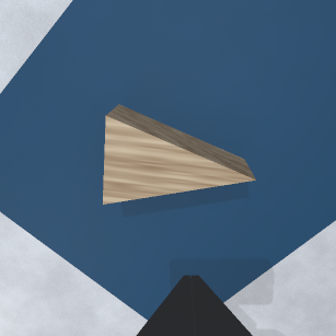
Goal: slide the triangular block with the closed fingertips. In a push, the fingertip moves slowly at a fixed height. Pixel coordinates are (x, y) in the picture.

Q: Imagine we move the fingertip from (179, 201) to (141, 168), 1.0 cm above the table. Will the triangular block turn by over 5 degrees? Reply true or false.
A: true
